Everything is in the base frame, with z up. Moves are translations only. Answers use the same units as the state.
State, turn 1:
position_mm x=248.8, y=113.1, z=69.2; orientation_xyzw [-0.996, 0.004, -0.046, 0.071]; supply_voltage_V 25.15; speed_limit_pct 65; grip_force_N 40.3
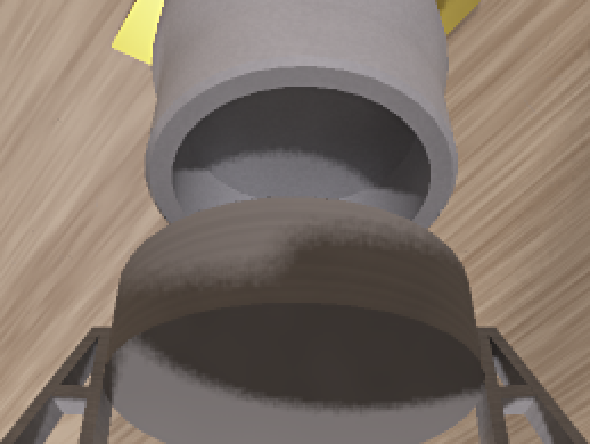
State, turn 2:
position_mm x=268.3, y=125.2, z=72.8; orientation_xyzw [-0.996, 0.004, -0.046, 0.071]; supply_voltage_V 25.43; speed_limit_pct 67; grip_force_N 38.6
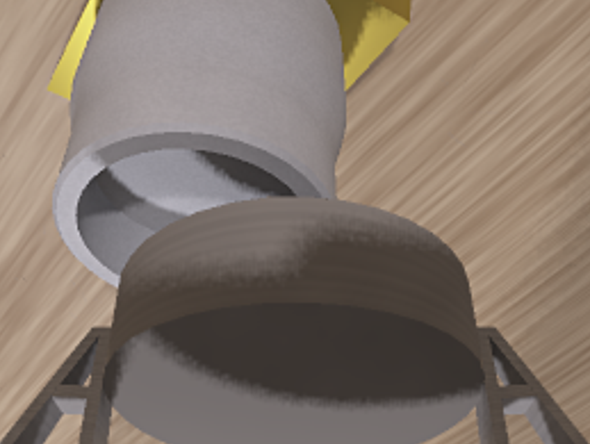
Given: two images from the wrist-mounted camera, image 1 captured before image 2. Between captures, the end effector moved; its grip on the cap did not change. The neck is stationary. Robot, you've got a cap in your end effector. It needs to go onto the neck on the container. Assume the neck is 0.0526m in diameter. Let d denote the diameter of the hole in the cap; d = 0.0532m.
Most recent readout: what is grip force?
38.6 N
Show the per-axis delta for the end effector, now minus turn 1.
x=19.5, y=12.1, z=3.6
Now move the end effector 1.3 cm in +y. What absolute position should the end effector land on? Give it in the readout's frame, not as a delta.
x=268.3, y=138.2, z=72.8
